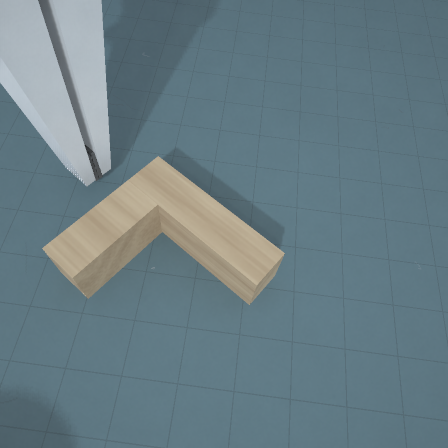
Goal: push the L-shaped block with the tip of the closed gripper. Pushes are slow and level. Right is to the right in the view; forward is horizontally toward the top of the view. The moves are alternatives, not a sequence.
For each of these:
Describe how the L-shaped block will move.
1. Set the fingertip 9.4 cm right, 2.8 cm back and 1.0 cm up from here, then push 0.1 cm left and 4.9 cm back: It slides, and turns clockwise by about 25° (seen from above).
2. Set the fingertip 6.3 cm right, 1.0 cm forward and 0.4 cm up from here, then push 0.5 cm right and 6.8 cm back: It slides, and turns clockwise by about 25° (seen from above).
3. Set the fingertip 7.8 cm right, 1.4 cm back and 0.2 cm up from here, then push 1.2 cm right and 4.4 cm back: It slides, and turns clockwise by about 15° (seen from above).
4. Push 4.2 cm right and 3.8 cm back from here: It slides along with almost no turn.
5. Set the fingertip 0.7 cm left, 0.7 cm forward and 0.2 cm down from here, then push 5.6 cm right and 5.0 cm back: It slides along with almost no turn.
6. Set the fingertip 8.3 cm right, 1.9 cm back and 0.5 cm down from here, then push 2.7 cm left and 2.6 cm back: It slides, and turns clockwise by about 10° (seen from above).
